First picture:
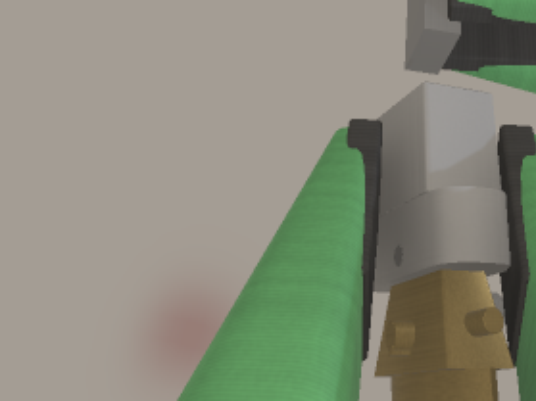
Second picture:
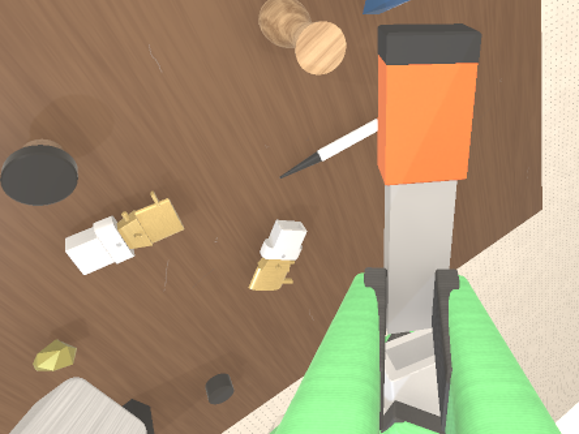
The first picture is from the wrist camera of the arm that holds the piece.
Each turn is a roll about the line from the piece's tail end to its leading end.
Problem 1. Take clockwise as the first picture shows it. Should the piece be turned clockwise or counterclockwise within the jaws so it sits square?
Counterclockwise
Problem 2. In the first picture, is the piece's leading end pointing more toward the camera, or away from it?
Away
